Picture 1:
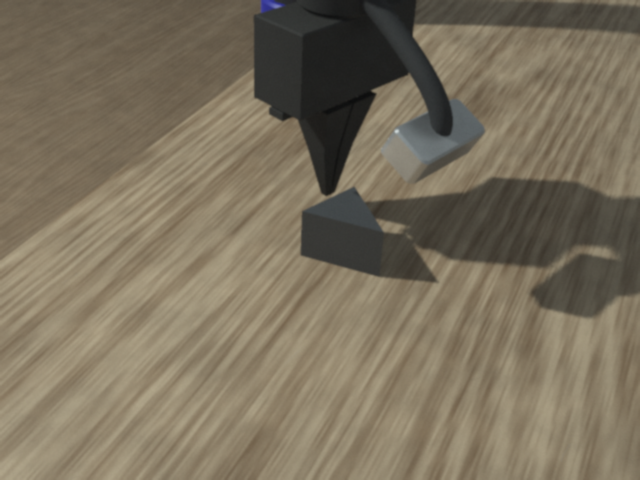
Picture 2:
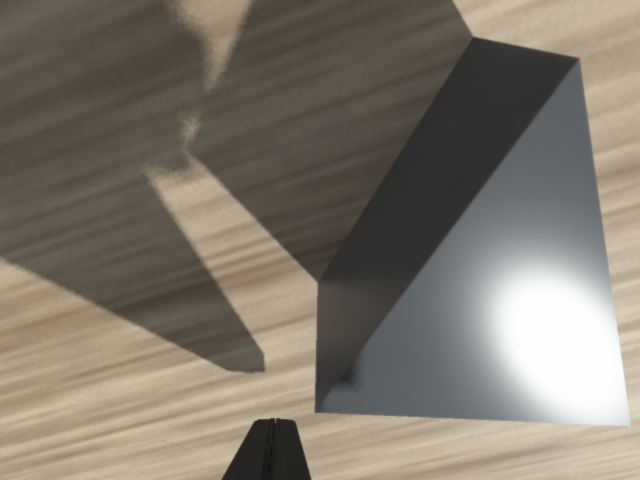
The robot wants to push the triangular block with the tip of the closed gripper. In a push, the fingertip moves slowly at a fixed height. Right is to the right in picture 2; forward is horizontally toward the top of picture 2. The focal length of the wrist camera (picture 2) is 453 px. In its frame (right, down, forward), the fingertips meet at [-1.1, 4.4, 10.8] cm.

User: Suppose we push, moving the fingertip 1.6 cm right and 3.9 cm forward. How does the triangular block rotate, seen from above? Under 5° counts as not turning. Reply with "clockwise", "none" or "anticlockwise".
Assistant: clockwise
